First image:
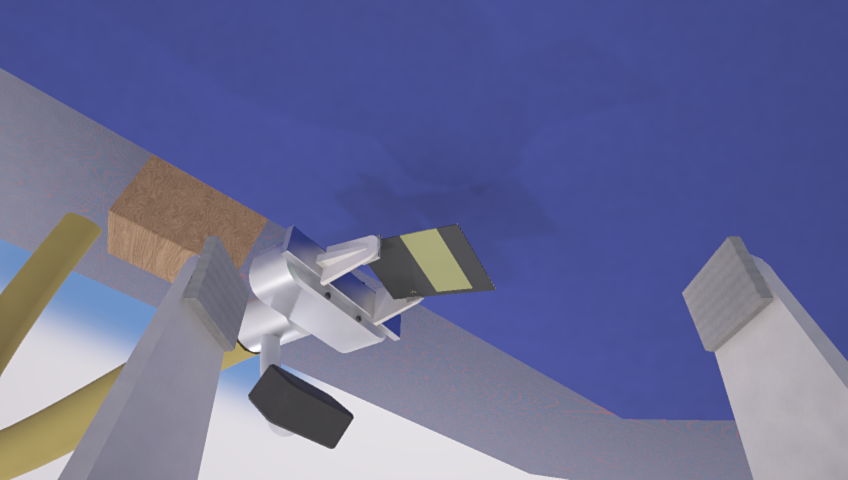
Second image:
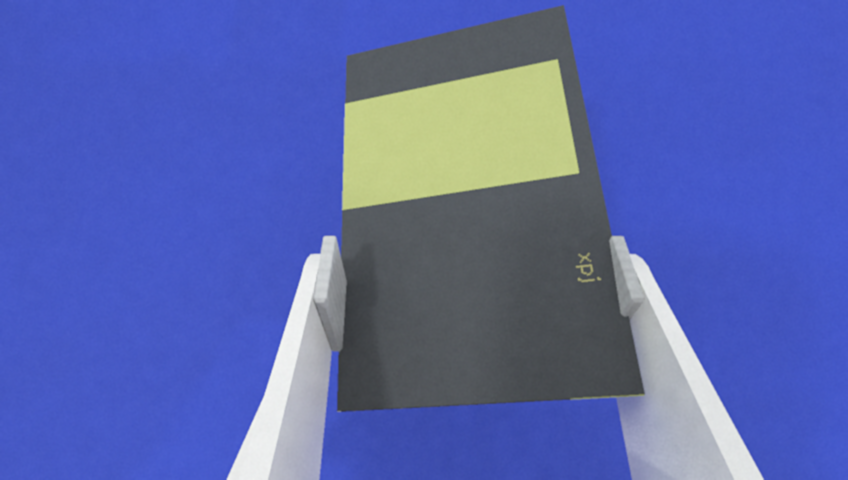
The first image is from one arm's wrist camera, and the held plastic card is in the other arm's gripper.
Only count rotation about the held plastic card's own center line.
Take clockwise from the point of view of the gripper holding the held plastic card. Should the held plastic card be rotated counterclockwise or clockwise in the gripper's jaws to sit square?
Clockwise
